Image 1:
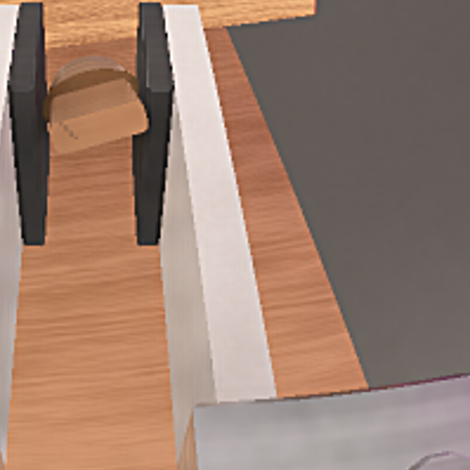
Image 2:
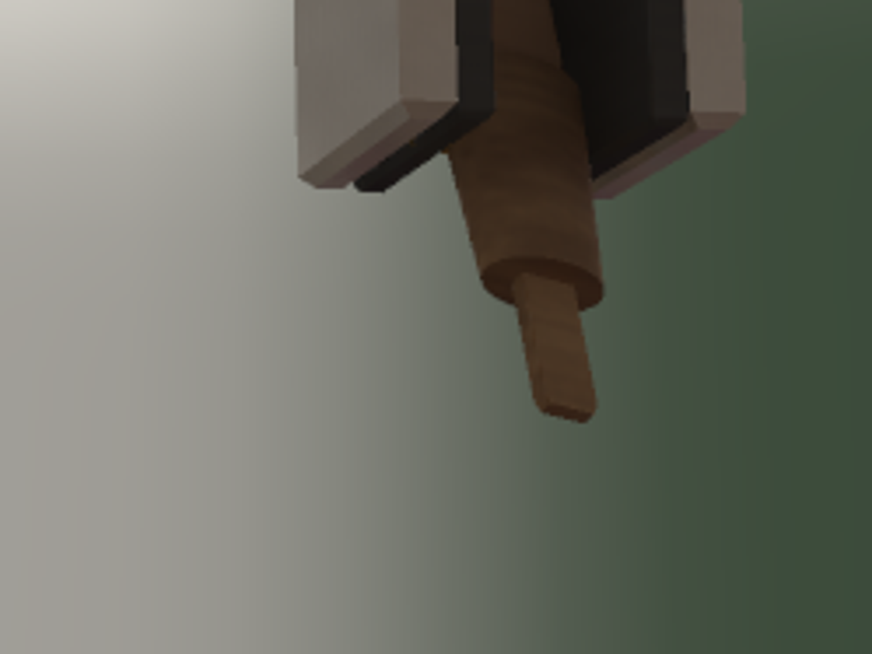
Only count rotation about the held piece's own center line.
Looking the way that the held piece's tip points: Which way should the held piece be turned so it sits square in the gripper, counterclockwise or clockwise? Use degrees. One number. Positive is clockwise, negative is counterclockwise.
+15
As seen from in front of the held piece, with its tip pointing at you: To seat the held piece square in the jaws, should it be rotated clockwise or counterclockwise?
Counterclockwise
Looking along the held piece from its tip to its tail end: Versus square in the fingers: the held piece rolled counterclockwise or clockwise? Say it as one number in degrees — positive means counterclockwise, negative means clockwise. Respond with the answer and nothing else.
-15
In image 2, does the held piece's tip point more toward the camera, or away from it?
Toward
